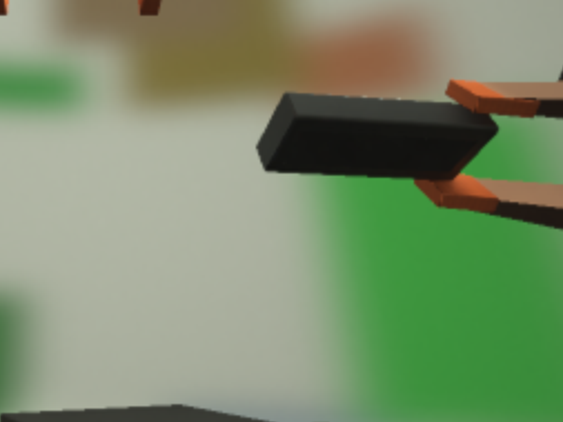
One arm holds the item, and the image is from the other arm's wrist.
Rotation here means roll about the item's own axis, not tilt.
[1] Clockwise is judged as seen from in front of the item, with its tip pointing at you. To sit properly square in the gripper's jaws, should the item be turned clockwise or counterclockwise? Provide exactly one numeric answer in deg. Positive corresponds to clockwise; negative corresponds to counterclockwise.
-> -22
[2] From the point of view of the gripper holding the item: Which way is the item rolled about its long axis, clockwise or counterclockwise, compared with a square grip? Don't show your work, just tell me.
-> counterclockwise
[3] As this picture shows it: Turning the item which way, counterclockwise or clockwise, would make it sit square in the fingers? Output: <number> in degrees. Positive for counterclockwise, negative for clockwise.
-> 22
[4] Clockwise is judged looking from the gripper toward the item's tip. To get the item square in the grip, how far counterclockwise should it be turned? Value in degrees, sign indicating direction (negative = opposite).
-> -22
